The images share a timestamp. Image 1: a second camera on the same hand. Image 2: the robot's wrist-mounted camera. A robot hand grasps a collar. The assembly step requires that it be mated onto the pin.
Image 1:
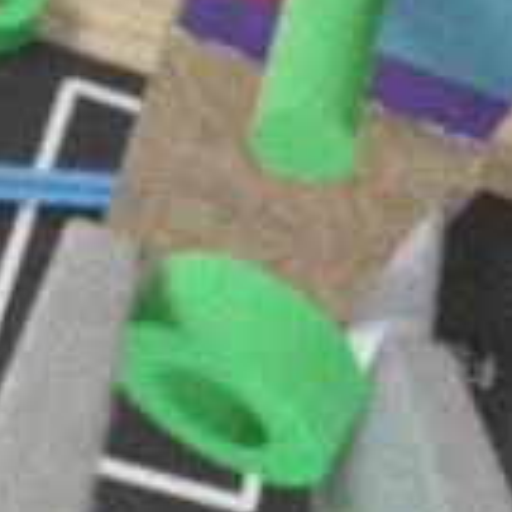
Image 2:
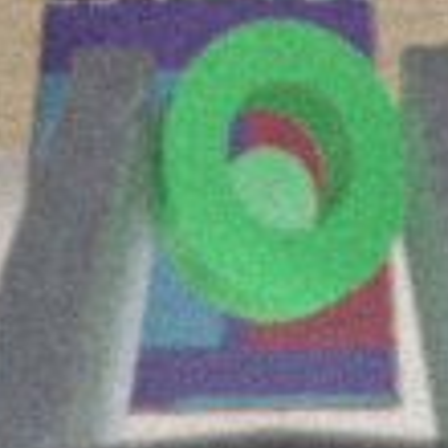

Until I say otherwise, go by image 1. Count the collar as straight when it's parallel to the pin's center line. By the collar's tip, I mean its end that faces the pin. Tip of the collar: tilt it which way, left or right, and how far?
17° to the left
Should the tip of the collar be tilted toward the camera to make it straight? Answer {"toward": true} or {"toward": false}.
{"toward": false}
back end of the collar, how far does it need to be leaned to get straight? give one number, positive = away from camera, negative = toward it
-3°
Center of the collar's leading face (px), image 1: (257,336)
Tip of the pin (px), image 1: (302,144)
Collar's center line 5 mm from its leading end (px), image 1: (234,372)
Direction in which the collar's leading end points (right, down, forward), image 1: [0.50, -0.75, 0.43]
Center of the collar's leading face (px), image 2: (264,176)
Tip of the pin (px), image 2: (265,203)
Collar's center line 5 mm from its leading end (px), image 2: (277,164)
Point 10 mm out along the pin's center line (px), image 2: (264,194)
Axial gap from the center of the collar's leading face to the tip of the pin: 27.3 mm
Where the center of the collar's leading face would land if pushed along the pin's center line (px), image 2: (265,205)
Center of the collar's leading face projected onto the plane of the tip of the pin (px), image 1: (302,143)
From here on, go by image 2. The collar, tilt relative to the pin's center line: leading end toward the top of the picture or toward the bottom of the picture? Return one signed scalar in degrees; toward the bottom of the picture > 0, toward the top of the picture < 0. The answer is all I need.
6
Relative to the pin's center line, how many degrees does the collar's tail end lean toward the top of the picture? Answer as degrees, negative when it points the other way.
6
